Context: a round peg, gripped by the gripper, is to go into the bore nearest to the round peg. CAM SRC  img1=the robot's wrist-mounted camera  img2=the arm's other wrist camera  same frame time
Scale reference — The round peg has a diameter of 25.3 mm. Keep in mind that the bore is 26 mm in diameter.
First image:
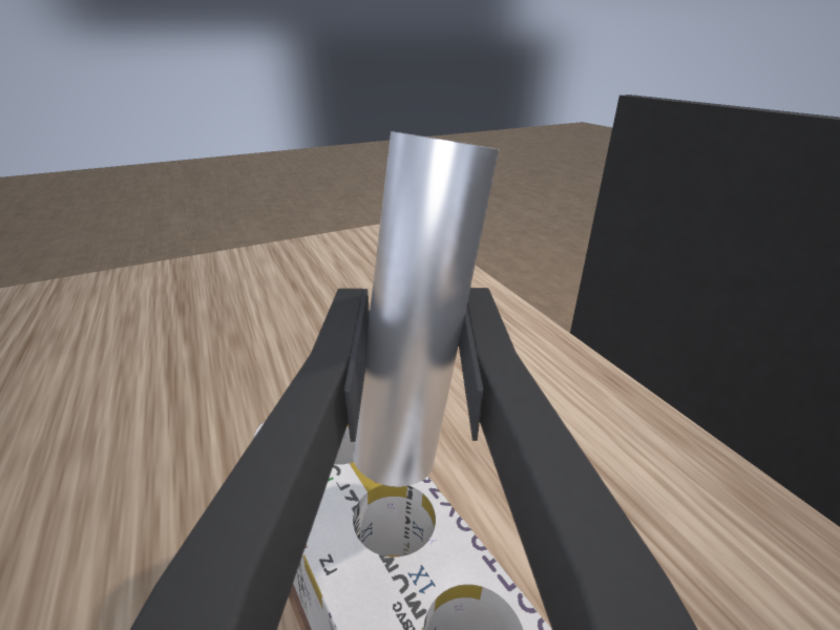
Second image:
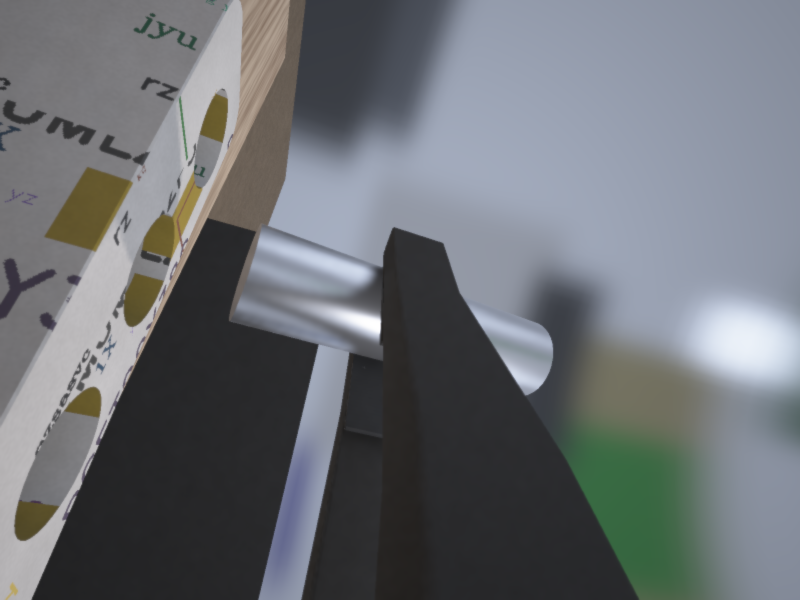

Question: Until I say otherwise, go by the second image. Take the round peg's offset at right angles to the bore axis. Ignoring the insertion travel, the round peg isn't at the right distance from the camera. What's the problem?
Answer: It's too far from the camera.
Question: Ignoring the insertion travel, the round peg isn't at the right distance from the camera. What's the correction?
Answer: Bring it closer to the camera.
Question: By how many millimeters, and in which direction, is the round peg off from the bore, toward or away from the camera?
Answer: 6 mm away from the camera
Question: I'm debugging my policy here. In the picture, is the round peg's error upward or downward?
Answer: Upward
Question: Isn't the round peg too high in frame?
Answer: Yes
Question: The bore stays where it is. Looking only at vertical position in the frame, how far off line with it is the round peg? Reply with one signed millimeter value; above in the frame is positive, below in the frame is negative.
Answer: +6 mm
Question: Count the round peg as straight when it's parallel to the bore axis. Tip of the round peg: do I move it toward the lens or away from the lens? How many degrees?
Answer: Away from the lens, 9°
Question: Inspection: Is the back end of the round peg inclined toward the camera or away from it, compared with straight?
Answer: The back end is inclined 9° away from the camera.
